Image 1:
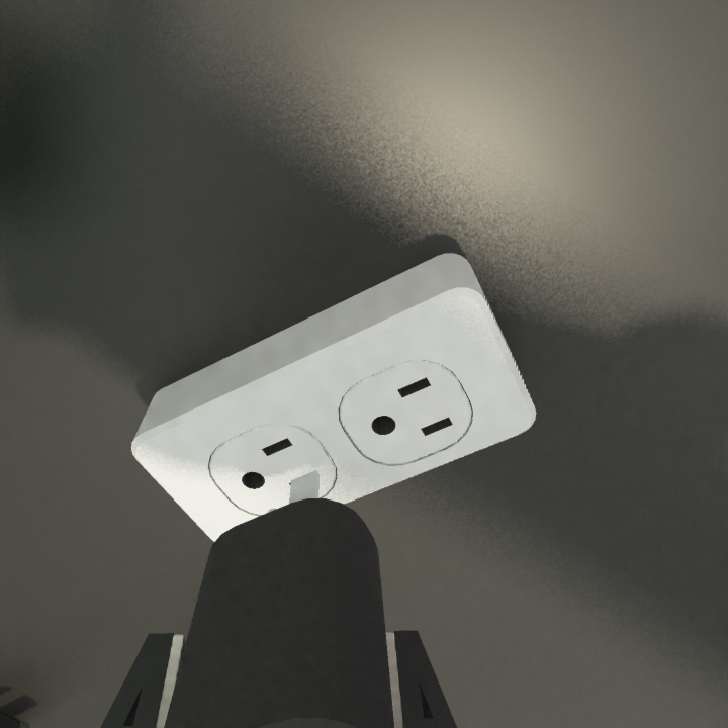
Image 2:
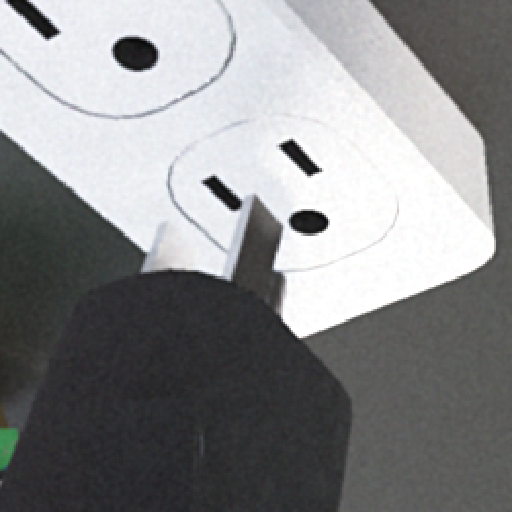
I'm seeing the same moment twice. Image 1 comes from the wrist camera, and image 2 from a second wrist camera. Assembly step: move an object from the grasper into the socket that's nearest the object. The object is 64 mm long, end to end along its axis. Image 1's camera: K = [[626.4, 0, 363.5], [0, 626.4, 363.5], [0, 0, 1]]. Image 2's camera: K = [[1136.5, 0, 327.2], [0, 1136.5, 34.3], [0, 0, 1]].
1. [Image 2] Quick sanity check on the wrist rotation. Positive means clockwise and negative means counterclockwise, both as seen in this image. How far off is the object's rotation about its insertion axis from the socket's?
3°

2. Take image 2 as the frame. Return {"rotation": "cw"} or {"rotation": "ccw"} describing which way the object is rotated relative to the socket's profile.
{"rotation": "cw"}

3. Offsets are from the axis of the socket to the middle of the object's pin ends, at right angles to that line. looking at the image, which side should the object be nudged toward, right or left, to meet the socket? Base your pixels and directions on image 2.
right

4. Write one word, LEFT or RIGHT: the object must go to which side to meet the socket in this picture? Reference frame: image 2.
RIGHT

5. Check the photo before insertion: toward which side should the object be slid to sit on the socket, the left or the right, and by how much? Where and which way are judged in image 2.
The right, 4 mm

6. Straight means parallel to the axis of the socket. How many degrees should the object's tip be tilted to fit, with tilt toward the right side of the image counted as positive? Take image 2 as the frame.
-7°

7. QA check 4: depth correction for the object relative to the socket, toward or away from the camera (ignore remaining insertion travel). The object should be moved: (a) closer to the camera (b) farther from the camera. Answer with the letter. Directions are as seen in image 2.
b

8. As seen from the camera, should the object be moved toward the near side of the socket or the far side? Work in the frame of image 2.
far
